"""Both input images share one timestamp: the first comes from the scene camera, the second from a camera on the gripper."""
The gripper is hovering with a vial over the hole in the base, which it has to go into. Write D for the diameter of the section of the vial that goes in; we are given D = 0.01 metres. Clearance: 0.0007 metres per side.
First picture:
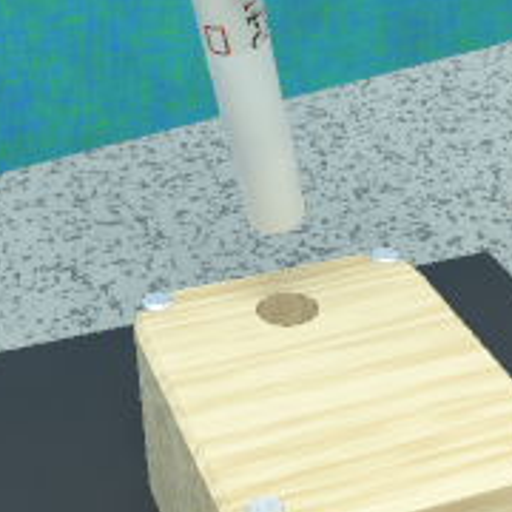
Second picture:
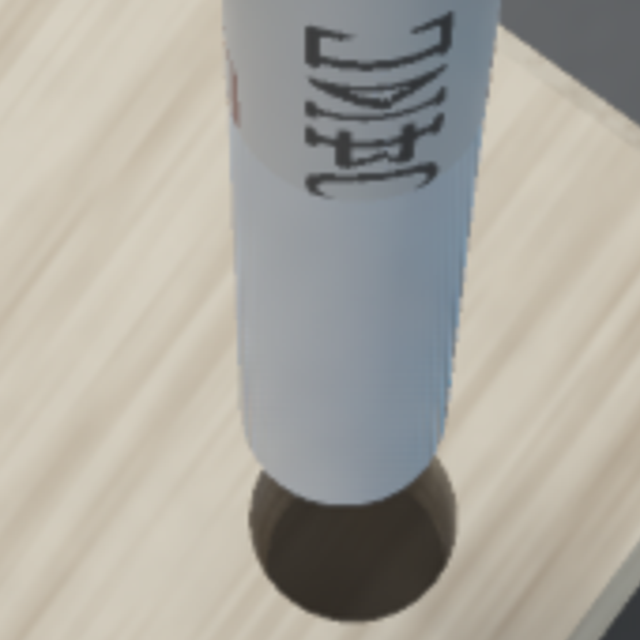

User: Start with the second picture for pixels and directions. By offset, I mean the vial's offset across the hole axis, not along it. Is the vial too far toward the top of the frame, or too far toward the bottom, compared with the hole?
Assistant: Too far toward the top

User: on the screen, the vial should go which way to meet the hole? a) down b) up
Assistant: a

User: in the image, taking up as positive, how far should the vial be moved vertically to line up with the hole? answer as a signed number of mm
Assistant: -3 mm

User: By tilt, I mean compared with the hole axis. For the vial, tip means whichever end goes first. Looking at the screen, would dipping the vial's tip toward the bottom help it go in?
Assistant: No

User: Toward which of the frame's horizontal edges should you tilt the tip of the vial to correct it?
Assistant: Toward the top edge
